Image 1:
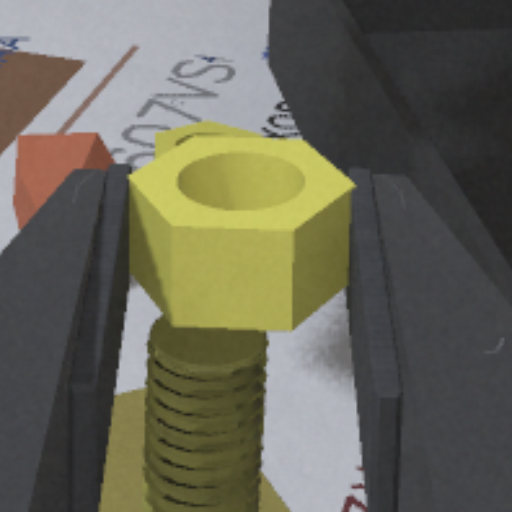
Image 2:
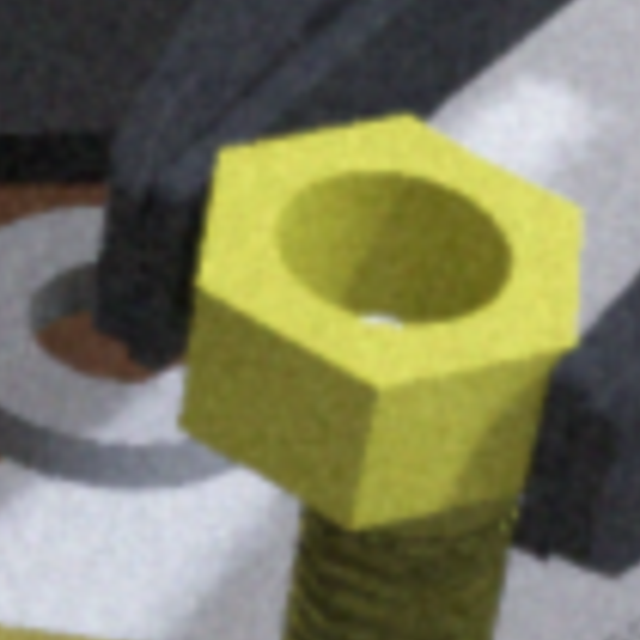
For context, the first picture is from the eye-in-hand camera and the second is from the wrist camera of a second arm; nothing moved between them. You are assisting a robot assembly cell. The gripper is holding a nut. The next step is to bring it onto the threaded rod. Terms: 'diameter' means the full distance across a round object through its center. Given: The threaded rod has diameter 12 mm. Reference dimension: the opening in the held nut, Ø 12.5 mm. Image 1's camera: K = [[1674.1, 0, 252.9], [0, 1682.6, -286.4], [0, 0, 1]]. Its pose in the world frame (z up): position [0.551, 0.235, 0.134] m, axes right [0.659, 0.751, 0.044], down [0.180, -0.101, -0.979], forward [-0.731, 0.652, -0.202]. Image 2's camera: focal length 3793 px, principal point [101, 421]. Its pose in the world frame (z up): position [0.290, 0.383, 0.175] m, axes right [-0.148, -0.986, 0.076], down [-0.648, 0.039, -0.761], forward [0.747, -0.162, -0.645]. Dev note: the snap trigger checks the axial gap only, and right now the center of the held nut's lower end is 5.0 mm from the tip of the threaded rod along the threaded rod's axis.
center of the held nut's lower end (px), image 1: [240, 277]
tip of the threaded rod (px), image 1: [208, 332]
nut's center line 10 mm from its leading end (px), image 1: [240, 182]
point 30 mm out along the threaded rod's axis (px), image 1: [220, 42]
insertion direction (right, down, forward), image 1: [-0.04, 0.98, 0.20]
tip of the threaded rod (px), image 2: [415, 470]
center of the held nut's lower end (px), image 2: [365, 392]
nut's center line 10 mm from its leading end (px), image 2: [393, 249]
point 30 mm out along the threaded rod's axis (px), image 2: [495, 9]
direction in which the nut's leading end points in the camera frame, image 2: [-0.10, 0.73, 0.67]
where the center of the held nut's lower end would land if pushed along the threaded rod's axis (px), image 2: [353, 463]
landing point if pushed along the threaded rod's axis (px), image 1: [238, 324]

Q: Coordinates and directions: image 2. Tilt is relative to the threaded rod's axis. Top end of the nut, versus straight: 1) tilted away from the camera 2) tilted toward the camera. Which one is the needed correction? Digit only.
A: 1

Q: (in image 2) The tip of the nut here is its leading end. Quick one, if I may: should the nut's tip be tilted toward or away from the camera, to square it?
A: Toward

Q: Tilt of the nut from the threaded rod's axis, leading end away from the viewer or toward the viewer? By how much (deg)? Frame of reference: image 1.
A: 1° toward
